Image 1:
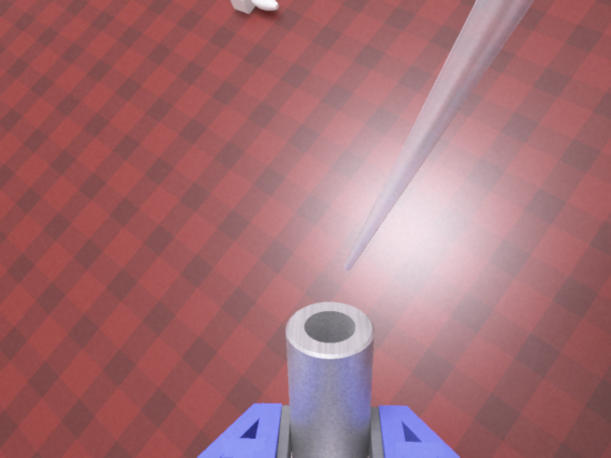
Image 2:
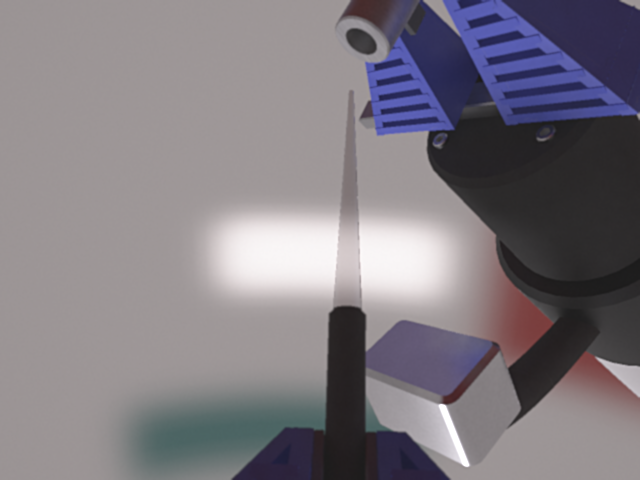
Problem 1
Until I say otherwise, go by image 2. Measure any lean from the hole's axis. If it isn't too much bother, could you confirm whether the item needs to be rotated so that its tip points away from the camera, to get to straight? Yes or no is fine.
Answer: No

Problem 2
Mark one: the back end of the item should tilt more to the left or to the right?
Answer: left

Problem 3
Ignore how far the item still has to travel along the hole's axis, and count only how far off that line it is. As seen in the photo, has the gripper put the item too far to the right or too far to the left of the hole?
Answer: It has put it too far to the right.

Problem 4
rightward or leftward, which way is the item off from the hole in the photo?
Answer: rightward

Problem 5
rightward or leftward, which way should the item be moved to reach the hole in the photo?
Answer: leftward
